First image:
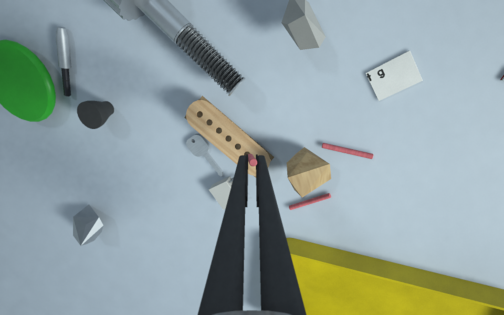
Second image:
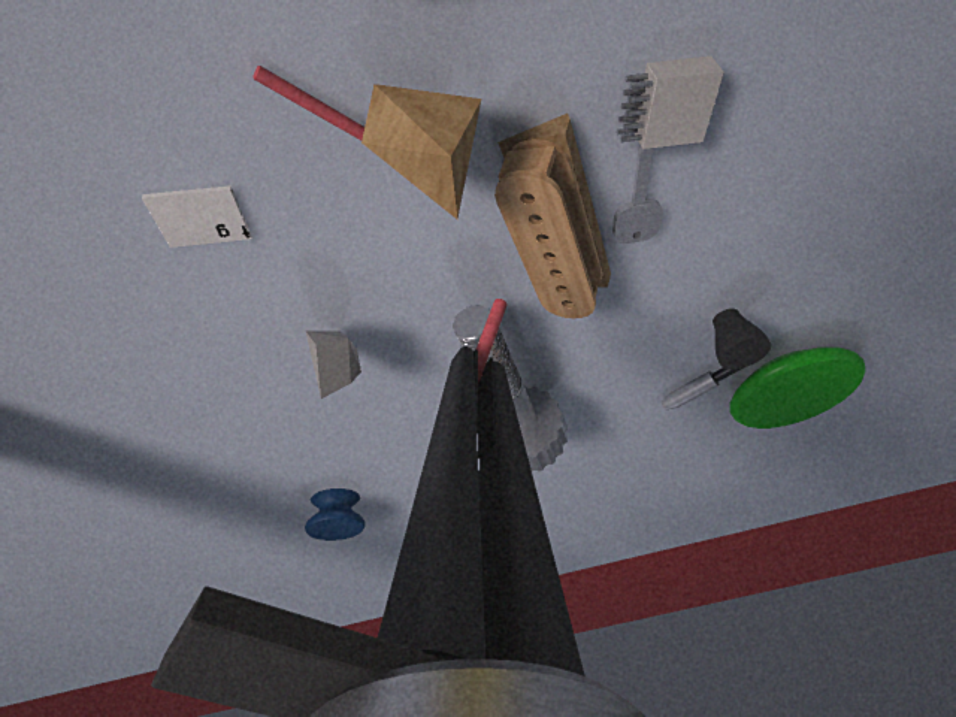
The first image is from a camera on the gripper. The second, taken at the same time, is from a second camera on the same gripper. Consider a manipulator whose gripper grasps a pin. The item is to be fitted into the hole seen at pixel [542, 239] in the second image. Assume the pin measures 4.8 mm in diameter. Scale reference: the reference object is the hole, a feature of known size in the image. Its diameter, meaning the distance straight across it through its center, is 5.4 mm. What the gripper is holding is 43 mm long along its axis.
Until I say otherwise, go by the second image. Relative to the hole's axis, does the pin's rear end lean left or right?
left

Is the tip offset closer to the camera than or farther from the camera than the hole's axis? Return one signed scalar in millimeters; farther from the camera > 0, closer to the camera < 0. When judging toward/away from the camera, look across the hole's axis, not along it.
-8.2

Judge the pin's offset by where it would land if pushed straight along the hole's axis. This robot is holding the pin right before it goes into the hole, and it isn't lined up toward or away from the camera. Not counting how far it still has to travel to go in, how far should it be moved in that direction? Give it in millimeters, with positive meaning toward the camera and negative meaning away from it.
-8.2 mm

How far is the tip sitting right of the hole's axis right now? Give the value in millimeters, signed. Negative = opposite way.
-7.9

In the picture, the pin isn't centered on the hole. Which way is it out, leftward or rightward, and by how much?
Leftward, 7.9 mm
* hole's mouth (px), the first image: (237, 146)
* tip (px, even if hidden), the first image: (250, 156)
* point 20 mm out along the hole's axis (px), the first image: (236, 148)
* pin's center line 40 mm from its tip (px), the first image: (252, 162)
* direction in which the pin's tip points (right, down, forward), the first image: [-0.05, -0.08, 1.00]
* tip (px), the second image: (501, 301)
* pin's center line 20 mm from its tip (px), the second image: (483, 349)
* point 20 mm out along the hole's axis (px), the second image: (530, 279)
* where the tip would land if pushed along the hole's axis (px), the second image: (527, 219)
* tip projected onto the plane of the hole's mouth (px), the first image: (249, 151)

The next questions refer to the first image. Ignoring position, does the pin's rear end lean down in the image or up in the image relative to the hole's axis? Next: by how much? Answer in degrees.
up, 2°
